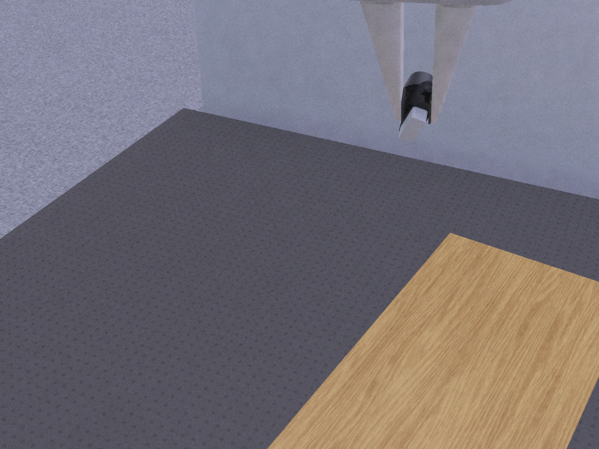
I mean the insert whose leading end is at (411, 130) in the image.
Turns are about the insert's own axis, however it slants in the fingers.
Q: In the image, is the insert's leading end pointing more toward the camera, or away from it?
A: toward
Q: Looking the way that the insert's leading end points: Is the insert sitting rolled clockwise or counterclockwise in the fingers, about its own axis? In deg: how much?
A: counterclockwise, 21 degrees
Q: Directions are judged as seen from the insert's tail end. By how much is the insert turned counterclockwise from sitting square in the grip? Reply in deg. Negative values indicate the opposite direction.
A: 21
